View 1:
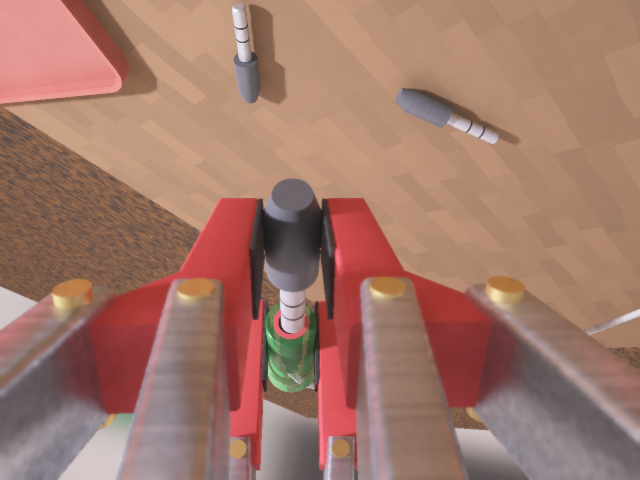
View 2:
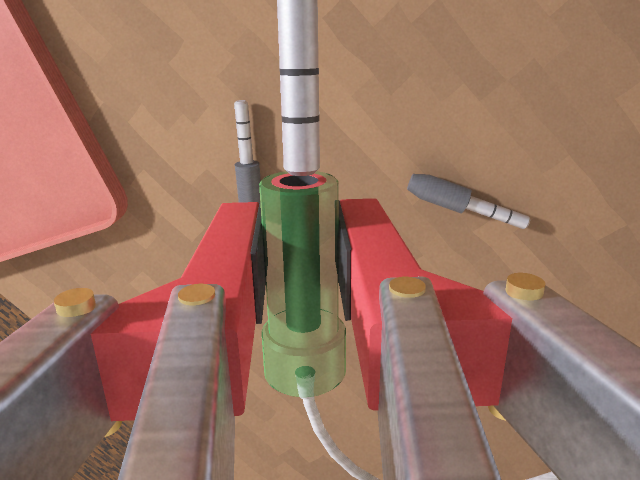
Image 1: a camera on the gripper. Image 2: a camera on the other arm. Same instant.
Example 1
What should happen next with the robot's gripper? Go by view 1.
Tilt the gripped object's back end 3° nearer to the camera, pivoting on its tip. Shift the gripped object 0.0006 m to the left and 0.0012 m further from the camera. Then push it straight in.
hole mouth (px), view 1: [290, 322]
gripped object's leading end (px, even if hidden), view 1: [292, 324]
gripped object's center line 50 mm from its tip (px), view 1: [292, 217]
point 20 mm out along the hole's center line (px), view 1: [290, 291]
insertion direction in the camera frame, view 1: [-0.03, 0.52, 0.86]
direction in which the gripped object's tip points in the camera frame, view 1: [-0.03, 0.55, 0.83]
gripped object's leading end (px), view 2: [302, 172]
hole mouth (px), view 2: [298, 180]
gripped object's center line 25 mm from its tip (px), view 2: [297, 18]
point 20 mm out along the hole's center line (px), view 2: [295, 63]
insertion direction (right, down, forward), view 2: [0.02, 0.92, 0.40]
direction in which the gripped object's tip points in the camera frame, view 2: [0.02, 0.93, 0.36]
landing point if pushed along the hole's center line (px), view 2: [302, 182]
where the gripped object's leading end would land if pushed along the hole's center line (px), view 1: [292, 326]
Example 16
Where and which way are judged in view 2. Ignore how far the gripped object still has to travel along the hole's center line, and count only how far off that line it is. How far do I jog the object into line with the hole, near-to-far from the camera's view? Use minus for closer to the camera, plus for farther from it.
+1.2 mm
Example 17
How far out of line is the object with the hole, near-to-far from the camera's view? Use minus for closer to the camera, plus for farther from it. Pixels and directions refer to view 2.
-1.2 mm
